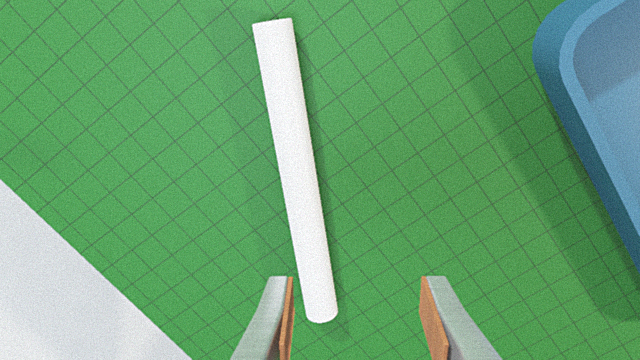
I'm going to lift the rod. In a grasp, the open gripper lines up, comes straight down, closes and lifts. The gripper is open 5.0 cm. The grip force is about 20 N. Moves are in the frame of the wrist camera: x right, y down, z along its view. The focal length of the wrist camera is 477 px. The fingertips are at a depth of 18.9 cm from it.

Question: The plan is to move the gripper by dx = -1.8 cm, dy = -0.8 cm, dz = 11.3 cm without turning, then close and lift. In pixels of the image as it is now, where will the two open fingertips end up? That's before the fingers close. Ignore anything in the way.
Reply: [275, 240] and [354, 239]

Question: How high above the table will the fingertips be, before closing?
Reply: 0.5 cm

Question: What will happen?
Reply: It's held firmly, and lifts cleanly.
